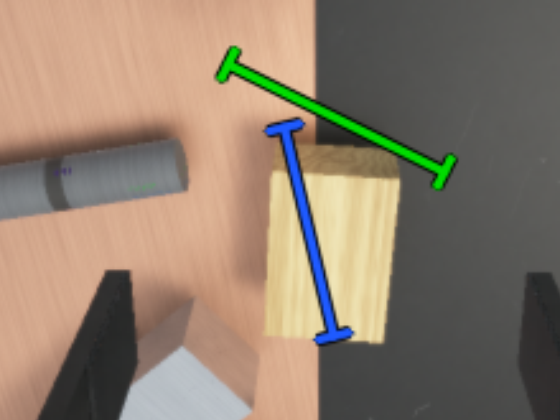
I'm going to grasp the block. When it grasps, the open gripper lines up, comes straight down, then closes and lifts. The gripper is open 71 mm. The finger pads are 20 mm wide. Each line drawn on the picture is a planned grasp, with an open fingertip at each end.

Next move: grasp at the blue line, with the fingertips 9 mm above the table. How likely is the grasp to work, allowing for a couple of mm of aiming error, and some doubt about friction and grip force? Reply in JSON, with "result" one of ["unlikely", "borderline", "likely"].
{"result": "likely"}
